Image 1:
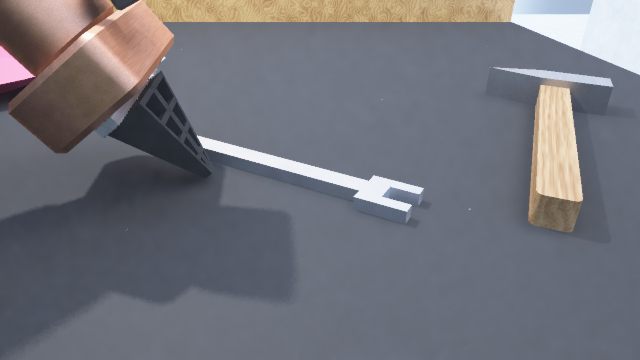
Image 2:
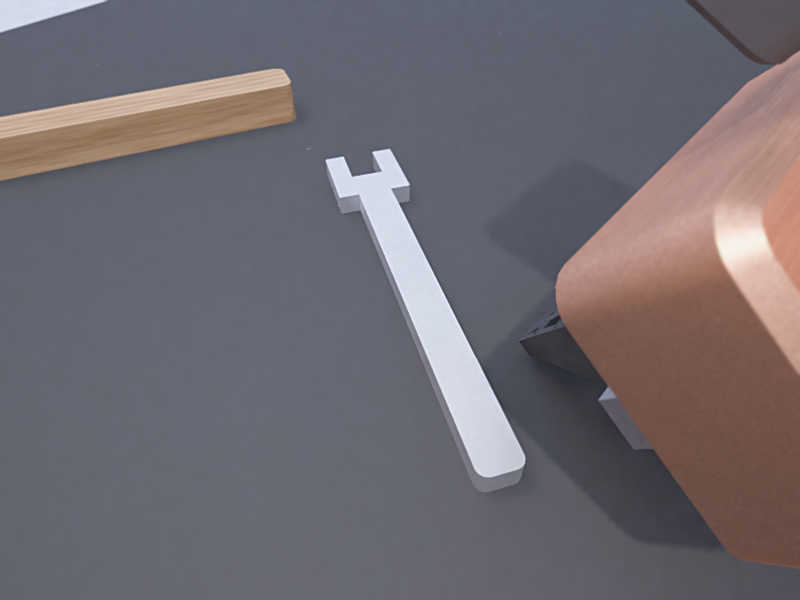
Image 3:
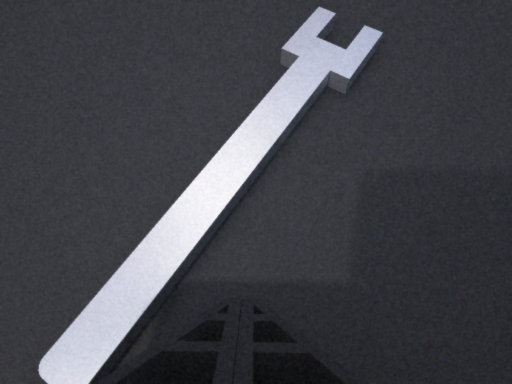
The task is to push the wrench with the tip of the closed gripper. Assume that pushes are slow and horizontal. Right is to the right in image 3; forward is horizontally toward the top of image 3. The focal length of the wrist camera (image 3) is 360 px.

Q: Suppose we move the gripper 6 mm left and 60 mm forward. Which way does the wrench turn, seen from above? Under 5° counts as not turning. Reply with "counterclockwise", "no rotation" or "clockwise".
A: clockwise

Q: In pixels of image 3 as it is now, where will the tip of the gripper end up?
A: [226, 132]

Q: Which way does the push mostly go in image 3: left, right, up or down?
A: up
